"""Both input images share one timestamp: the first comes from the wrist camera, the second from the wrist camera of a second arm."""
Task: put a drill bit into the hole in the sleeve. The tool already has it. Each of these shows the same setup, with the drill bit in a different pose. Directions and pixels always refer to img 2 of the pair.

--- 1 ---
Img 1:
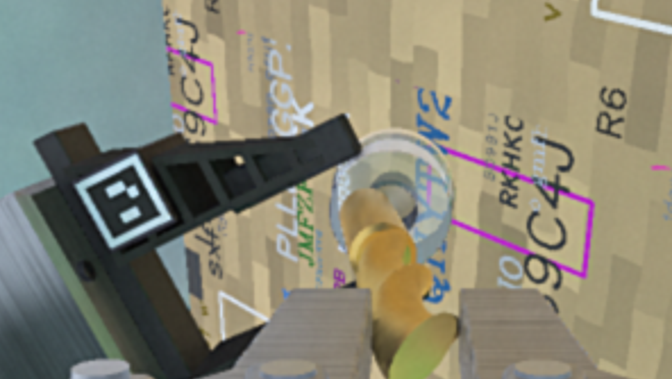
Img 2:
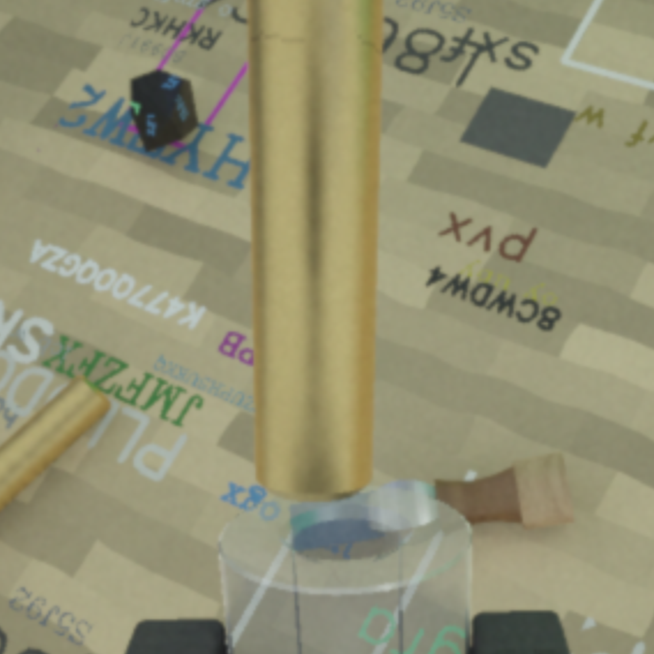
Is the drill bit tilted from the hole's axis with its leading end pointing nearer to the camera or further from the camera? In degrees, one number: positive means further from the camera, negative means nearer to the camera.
-5

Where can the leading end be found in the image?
(314, 488)

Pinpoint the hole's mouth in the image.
(346, 530)

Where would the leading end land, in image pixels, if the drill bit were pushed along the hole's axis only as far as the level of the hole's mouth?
(317, 548)

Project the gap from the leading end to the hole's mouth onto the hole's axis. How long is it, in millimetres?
6 mm

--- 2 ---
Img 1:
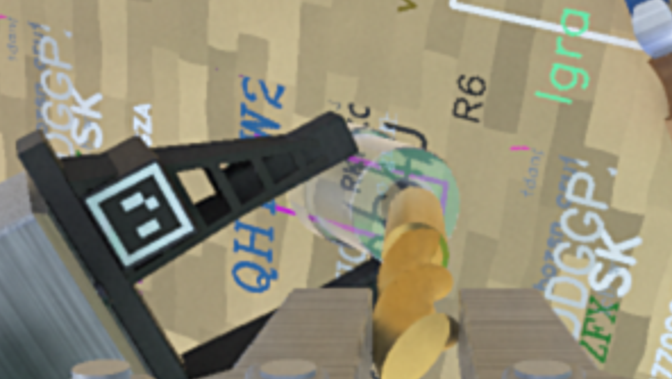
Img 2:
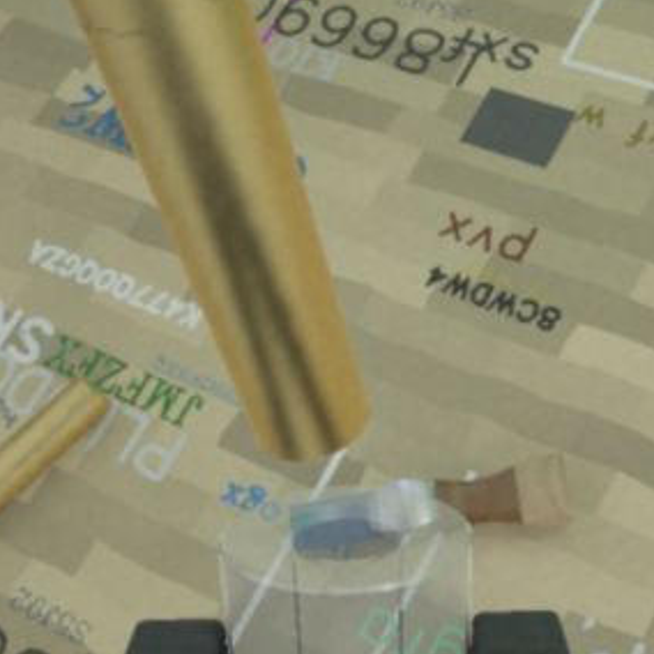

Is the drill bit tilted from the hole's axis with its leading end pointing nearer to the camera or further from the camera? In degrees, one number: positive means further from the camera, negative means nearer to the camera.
21

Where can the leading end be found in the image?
(316, 429)

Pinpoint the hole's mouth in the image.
(346, 530)

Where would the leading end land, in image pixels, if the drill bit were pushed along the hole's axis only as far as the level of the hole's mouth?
(322, 542)

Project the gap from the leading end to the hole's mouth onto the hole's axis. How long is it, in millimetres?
12 mm

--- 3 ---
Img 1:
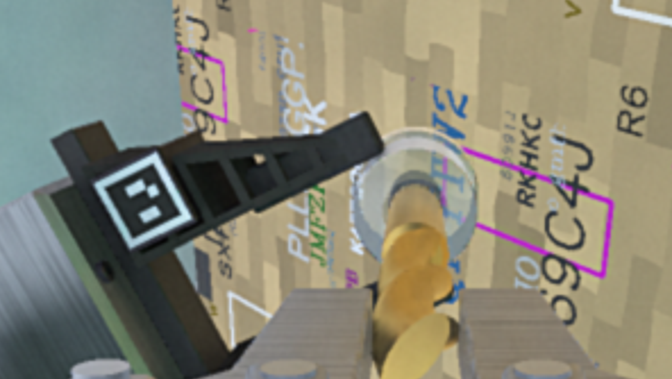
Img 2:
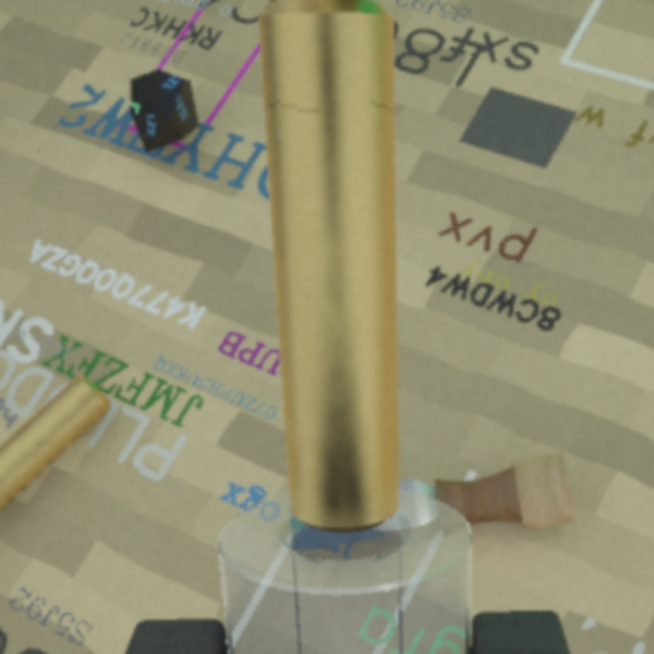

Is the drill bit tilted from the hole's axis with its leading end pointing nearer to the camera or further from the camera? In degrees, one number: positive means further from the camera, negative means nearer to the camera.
0

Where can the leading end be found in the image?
(345, 514)

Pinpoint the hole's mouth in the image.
(346, 530)

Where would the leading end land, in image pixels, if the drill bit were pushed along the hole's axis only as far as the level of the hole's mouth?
(346, 530)

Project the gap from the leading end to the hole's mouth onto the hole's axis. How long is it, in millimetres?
2 mm

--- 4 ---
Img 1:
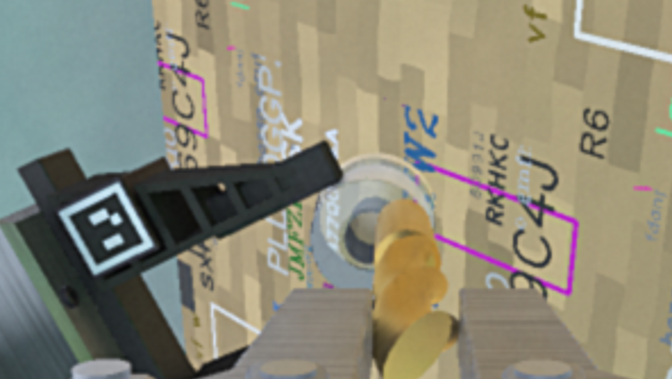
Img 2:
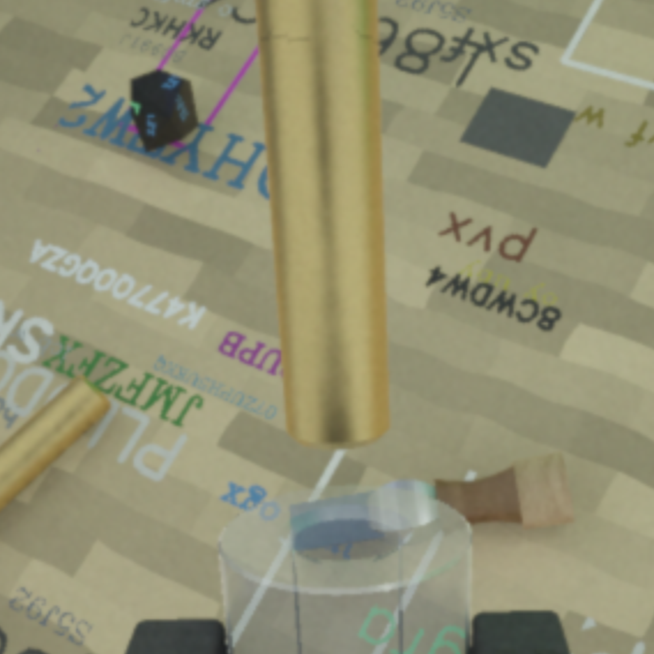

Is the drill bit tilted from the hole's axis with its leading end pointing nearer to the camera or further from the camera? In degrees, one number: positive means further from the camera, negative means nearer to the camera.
-2

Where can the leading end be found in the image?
(338, 437)

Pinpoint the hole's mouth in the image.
(346, 530)

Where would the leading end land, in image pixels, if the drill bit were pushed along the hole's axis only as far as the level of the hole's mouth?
(341, 499)

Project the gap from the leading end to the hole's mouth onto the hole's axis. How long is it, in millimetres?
7 mm

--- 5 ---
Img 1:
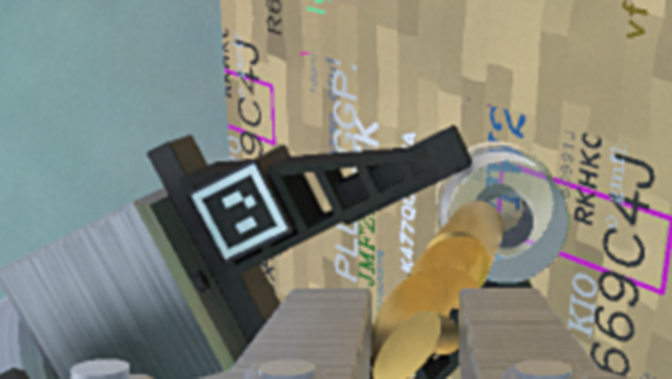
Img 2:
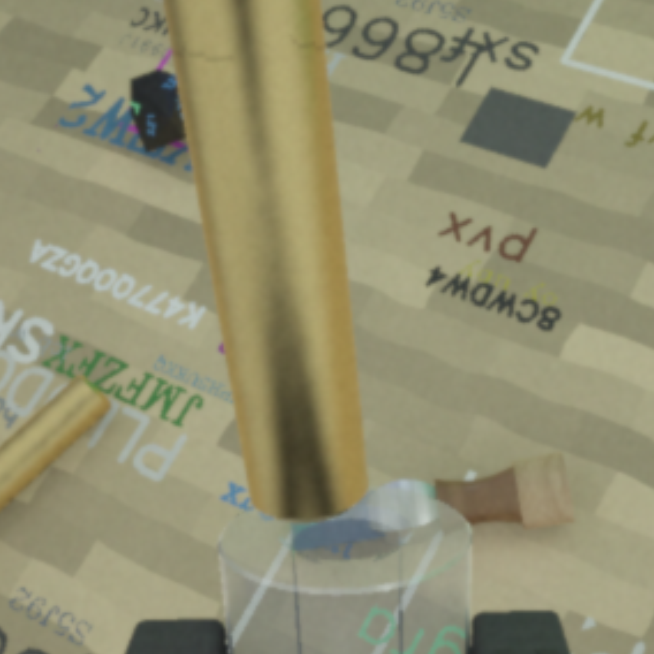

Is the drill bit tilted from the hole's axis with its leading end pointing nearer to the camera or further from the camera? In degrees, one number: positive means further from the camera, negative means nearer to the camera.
7

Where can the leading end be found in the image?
(310, 499)

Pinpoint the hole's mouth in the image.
(346, 530)

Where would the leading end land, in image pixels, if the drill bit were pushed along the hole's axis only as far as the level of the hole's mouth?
(314, 557)

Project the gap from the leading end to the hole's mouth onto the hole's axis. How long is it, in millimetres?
6 mm
